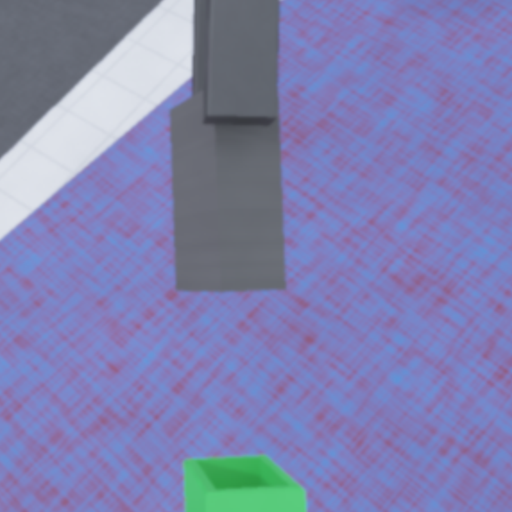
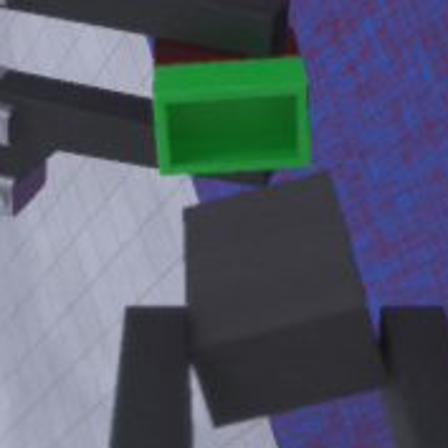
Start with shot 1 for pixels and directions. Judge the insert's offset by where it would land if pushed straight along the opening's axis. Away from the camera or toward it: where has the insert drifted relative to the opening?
Away from it
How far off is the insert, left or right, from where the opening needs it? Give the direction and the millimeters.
0.8 mm left
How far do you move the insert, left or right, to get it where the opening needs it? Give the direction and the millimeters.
0.8 mm right
